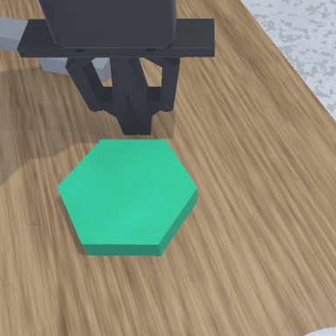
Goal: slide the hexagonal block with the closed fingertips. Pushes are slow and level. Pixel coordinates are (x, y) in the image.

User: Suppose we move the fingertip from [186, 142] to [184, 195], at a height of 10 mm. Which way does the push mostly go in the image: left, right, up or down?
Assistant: down

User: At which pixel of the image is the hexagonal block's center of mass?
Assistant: [129, 194]

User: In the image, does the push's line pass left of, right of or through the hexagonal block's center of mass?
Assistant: Right of it

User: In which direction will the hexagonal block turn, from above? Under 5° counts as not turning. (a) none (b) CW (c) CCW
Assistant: b
